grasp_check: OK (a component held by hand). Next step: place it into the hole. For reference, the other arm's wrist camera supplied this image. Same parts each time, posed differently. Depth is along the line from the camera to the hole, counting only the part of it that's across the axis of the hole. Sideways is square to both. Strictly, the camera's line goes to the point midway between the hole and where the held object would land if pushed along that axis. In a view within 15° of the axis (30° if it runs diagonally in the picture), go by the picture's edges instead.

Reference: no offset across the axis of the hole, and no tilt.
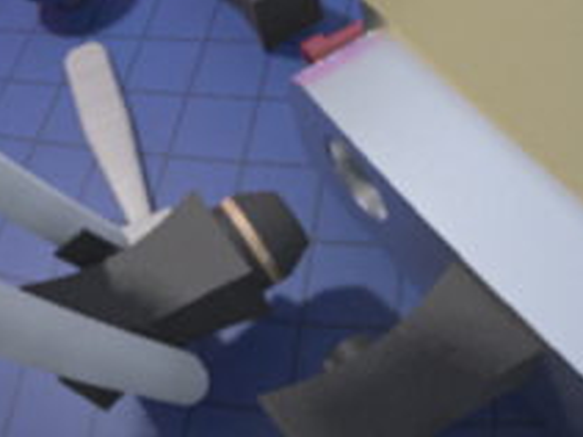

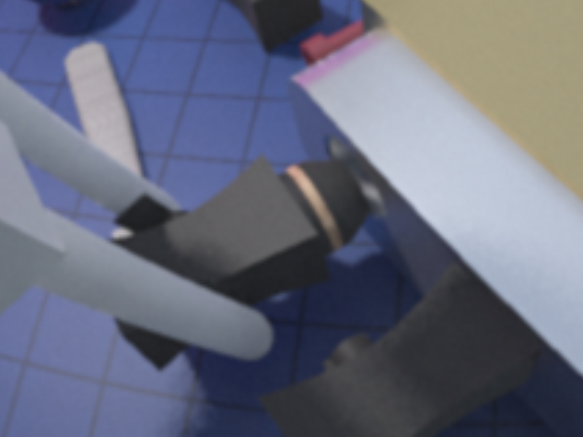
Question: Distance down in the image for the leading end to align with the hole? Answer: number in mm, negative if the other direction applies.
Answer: -1.8

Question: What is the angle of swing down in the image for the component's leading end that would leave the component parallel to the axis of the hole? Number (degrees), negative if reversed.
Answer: -3

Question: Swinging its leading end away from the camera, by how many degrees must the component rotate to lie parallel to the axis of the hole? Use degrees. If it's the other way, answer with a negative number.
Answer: 1
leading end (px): [353, 187]
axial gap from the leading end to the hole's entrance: 1.0 mm

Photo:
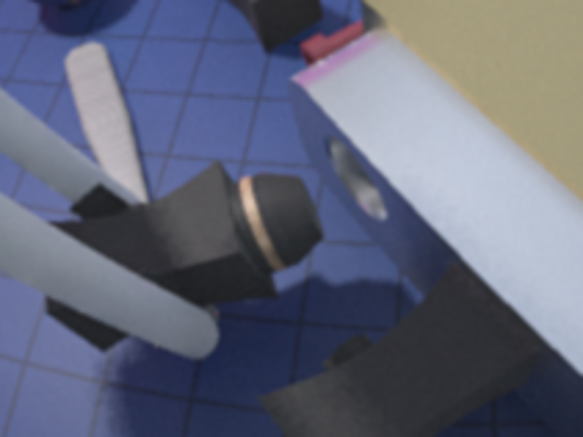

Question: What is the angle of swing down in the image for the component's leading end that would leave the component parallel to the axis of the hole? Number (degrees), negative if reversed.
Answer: -11

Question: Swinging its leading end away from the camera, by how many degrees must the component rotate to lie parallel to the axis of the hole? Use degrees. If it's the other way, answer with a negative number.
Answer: 16
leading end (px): [311, 206]
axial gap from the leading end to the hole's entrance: 12.9 mm

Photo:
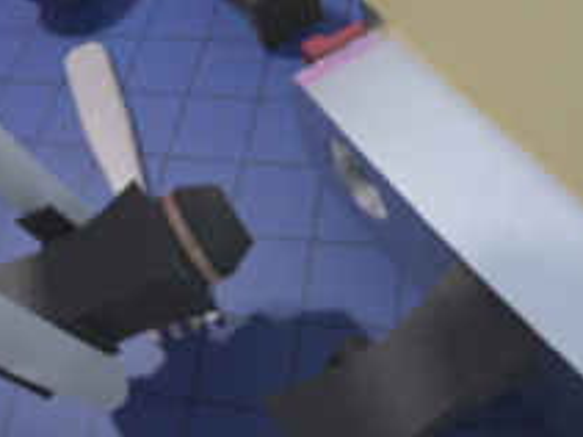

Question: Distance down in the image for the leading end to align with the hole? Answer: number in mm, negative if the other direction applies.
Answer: 7.2

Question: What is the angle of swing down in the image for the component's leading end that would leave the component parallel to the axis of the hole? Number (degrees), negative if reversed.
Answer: -1

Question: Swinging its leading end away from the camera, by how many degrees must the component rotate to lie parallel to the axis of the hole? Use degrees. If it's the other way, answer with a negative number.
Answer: 6
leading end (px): [236, 212]
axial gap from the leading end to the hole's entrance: 27.9 mm

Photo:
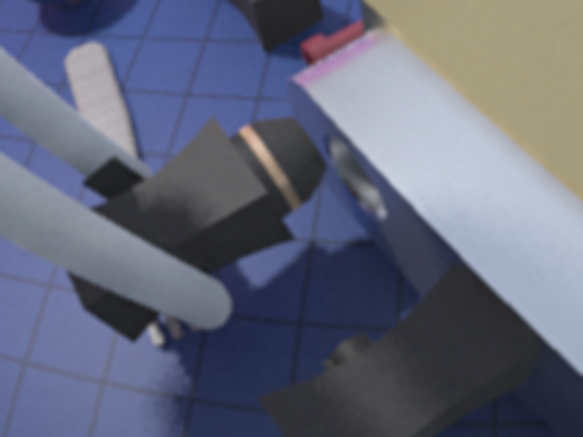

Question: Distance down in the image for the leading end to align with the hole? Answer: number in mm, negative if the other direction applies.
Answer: 12.3

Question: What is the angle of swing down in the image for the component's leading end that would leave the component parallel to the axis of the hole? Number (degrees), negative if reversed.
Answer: 2

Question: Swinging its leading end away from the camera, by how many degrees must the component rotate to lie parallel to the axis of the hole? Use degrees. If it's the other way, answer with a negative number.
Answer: 5
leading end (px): [309, 143]
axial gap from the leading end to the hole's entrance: 4.6 mm
